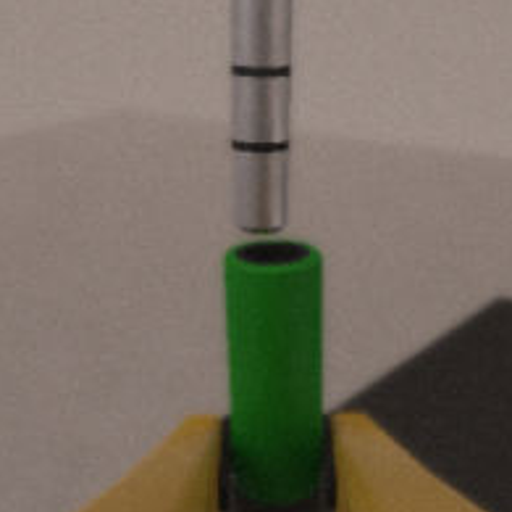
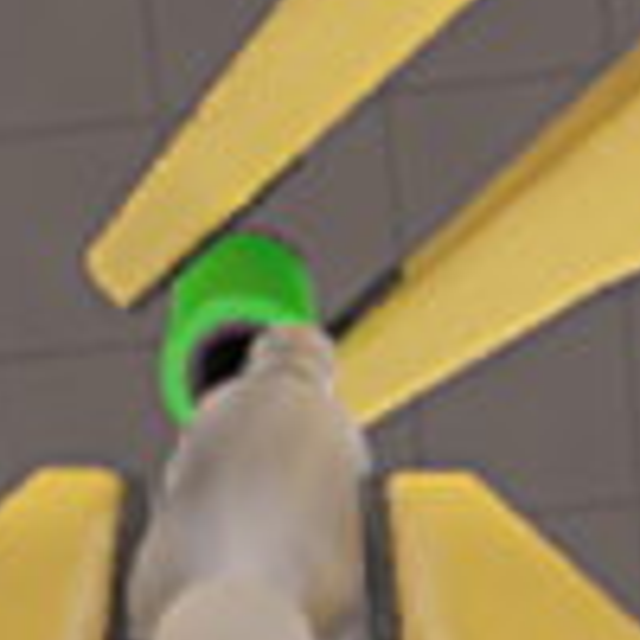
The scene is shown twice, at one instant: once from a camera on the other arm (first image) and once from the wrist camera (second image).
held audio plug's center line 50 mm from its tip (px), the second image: [252, 560]
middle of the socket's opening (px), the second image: [241, 375]
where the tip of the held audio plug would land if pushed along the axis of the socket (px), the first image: [261, 264]
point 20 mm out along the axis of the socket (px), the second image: [240, 437]
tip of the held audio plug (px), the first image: [260, 230]
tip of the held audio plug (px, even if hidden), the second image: [294, 361]
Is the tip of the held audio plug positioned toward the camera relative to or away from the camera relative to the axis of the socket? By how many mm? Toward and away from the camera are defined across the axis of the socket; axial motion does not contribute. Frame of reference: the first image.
toward, 4.1 mm
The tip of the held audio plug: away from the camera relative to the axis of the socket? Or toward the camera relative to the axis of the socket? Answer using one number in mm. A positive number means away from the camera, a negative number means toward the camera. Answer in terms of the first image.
-4.1
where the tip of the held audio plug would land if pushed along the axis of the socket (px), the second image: [293, 351]
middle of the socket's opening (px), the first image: [272, 252]
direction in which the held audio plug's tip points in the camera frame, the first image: [-0.02, 0.90, 0.43]
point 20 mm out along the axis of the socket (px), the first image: [268, 74]
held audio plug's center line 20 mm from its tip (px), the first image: [261, 38]
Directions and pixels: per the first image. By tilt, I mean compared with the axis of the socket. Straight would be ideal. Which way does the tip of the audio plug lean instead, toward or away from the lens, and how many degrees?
Toward the lens, 3°
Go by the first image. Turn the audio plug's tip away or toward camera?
away
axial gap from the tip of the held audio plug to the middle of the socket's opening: 4.0 mm
